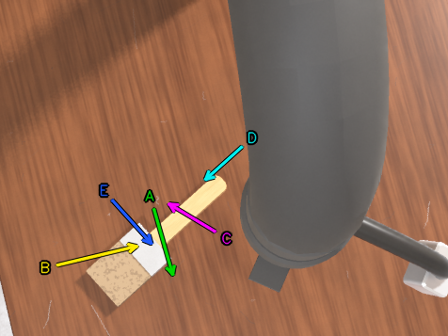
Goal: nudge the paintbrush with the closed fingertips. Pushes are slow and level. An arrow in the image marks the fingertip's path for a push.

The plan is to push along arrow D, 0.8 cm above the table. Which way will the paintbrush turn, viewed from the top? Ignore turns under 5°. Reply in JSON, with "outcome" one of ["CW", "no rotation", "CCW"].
{"outcome": "no rotation"}
